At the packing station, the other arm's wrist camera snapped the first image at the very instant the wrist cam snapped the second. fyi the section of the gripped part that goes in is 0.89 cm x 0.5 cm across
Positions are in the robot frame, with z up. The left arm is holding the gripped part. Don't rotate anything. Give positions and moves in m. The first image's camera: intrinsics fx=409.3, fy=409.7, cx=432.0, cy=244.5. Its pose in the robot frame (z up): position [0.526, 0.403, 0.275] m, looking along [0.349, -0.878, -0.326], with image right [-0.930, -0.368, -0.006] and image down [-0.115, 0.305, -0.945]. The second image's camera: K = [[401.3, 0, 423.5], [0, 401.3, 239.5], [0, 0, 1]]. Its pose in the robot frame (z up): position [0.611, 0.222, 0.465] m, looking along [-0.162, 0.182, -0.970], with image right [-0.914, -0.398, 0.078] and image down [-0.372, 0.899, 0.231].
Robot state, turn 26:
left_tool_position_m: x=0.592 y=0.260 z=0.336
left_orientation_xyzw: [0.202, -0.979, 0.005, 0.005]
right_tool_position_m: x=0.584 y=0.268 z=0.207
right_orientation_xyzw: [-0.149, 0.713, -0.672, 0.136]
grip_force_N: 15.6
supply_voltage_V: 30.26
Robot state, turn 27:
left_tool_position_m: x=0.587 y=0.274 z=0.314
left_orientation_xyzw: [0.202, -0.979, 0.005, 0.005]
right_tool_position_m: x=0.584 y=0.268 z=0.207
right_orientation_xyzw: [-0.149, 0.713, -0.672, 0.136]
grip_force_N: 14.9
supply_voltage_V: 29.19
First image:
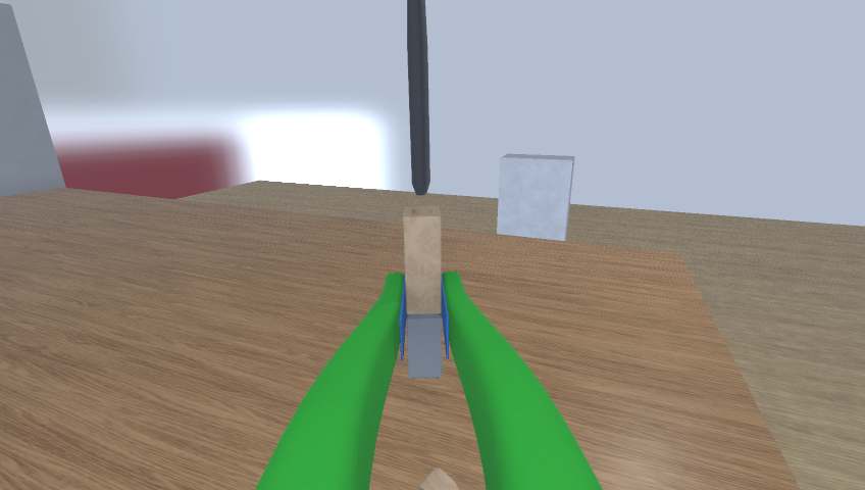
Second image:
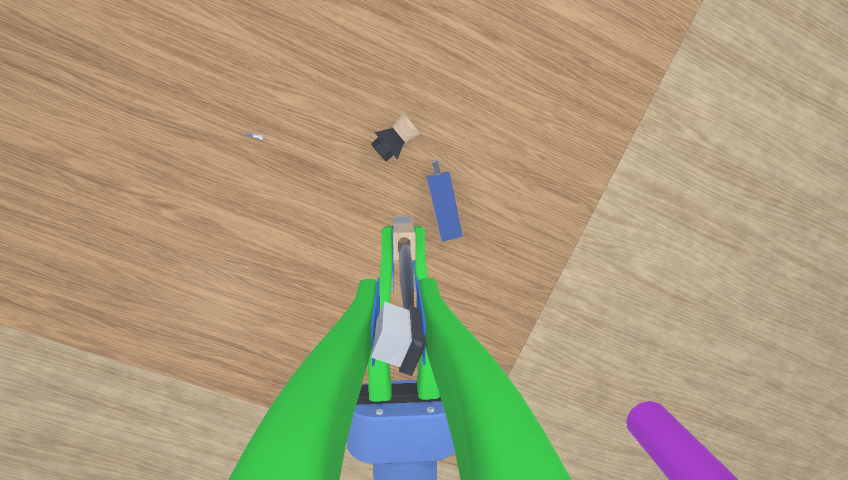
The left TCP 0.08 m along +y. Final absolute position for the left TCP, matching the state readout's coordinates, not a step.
x=0.587 y=0.354 z=0.314
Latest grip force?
14.9 N
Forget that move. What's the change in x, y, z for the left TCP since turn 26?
x=-0.005 y=0.014 z=-0.022
